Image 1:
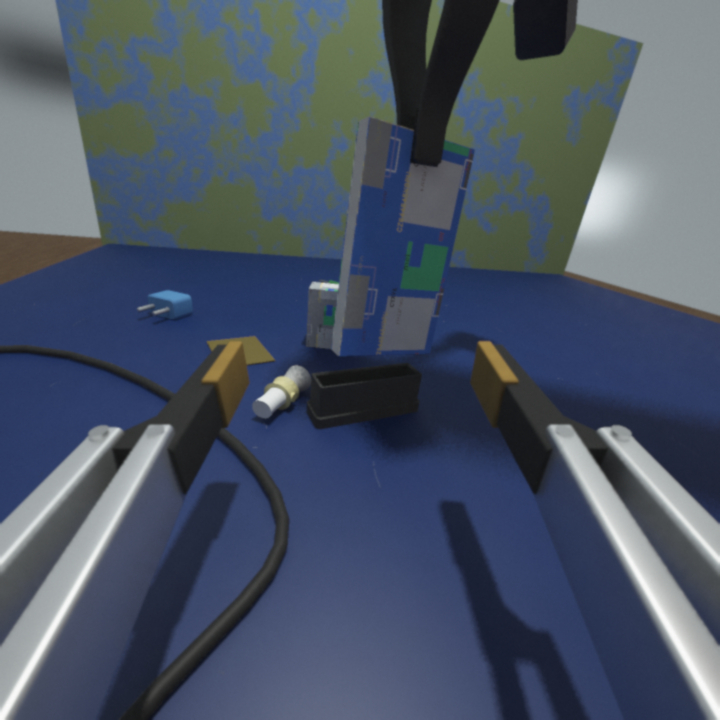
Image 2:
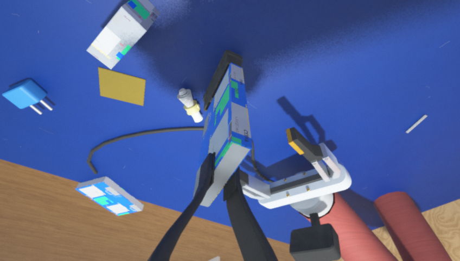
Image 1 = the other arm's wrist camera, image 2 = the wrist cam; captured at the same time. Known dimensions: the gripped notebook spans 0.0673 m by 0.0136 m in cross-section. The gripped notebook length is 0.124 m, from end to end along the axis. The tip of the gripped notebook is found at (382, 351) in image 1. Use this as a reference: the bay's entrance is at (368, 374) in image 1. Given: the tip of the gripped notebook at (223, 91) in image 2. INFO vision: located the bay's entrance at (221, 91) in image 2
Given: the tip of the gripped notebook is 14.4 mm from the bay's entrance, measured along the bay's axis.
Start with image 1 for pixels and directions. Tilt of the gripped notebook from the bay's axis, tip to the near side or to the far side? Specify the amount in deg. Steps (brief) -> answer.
If it were straight, the gripped notebook would be seen about 67° from end-on
It's seen about 72° from end-on
Its back end leans 72 - 67 = 5° to the far side, so its tip points to the near side
Final answer: near side, 5°

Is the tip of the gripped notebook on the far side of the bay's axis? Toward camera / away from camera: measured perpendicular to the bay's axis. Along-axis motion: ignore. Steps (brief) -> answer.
Image 1: tip at (382, 351), bay at (368, 374)
Image 2: tip at (223, 91), bay at (221, 91)
Let g be the gap along the axis, d the offset away from image 1's camera, and s the offset to the right in image 1
s ≈ 6.9 mm
In image 1 it looks 15.6 mm out along the axis: 0.89 g + 0.45 d - 0.01 s = 15.6
In image 2 it looks 0.1 mm out along the axis: 0.54 g - 0.69 d - 0.48 s = 0.1
Solving: g = 14.4 mm, d = 6.3 mm
Final answer: yes

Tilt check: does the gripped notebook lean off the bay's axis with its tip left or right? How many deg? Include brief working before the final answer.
Tip at (382, 351)
50 mm back along its center line: (395, 274)
If it were straight, that would be at (393, 275)
The difference has a component of 2.2 px right
At about 1.66 px/mm, that's 2.2 / 1.66 = 1.3 mm
Its back end leans asin(1.3 / 50) = 1° that way, so its tip points left
Final answer: left, 1°
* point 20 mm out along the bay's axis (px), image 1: (372, 346)
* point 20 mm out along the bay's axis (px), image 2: (221, 100)
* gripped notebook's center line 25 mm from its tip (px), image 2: (222, 102)
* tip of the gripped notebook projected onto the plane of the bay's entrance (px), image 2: (223, 84)
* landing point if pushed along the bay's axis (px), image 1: (379, 371)

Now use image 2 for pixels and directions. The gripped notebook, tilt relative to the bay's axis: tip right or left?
right
